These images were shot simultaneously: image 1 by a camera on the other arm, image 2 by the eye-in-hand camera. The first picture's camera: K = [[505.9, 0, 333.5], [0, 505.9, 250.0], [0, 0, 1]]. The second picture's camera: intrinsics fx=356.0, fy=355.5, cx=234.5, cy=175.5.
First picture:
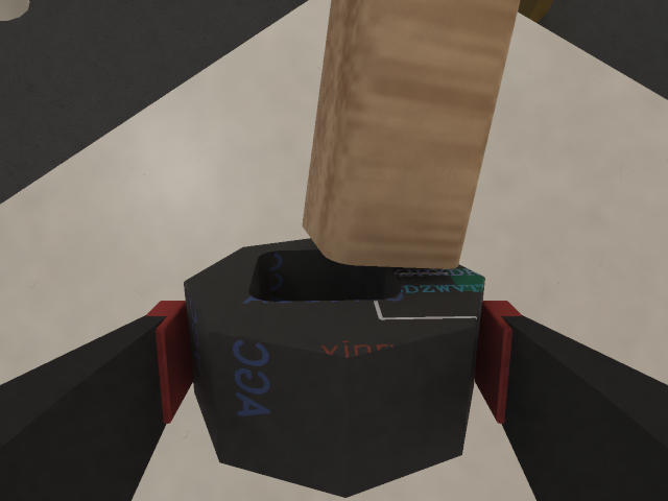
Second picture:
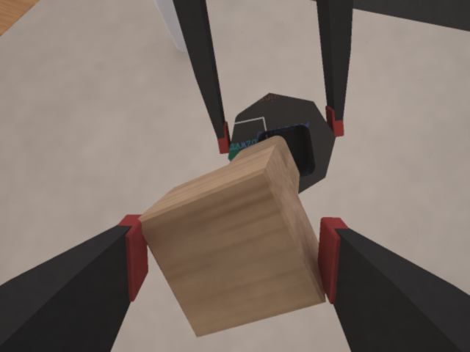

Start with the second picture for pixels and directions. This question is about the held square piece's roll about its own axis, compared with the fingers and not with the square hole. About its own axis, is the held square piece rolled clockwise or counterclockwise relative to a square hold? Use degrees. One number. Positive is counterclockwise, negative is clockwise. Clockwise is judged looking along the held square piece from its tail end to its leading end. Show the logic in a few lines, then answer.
Across its leading end, its midline runs from (257, 143) to (278, 189)
Square in the fingers, that would run from (269, 140) to (267, 190)
So it's rolled about 26° counterclockwise
=> 26

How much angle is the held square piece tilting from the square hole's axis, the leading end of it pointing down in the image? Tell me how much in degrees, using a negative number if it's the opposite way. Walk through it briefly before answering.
Leading end at (268, 166)
50 mm back along its center line: (257, 191)
If it were straight, that would be at (271, 188)
The difference has a component of 3.3 px down in the image
At about 2.02 px/mm, that's 3.3 / 2.02 = 1.6 mm
Its tail end leans asin(1.6 / 50) = 2° that way, so its leading end points up in the image
=> -2

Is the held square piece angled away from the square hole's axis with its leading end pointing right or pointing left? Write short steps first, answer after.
Leading end at (268, 166)
50 mm back along its center line: (257, 191)
If it were straight, that would be at (271, 188)
The difference has a component of 14.3 px left
At about 2.11 px/mm, that's 14.3 / 2.11 = 6.8 mm
Its tail end leans asin(6.8 / 50) = 8° that way, so its leading end points right
=> Right

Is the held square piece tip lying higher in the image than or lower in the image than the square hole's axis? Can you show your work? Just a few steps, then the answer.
Leading end at (268, 166), square hole at (286, 153)
Gap along the axis ≈ 5.4 mm
Pushed straight in, it lands at (267, 164)
Its miss has a component of 10.8 px down in the image
Scale that way ≈ 1.58 px/mm
Offset = 10.8 / 1.58 = 6.8 mm
=> Lower

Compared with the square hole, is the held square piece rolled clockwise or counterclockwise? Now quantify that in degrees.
13° counterclockwise

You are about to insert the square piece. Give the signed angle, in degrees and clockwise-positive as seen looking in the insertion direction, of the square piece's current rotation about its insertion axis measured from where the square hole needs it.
-13°
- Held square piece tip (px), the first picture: (376, 243)
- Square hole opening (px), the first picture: (324, 271)
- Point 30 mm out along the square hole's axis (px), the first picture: (323, 139)
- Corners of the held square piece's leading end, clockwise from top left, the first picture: (297, 220), (409, 228), (467, 270), (330, 264)
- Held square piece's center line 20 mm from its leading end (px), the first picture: (391, 159)
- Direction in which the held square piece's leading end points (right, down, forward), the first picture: [-0.14, 0.94, 0.30]
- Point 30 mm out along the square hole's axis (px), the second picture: (291, 163)
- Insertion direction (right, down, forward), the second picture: [0.06, -0.24, 0.97]
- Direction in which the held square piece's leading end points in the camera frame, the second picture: [0.19, -0.27, 0.94]
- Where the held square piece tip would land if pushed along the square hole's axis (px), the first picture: (375, 264)

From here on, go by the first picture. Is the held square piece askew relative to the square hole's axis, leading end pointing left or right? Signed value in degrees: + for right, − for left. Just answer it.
-8

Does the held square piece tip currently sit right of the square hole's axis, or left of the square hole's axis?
Right

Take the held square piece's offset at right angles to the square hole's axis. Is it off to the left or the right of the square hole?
right
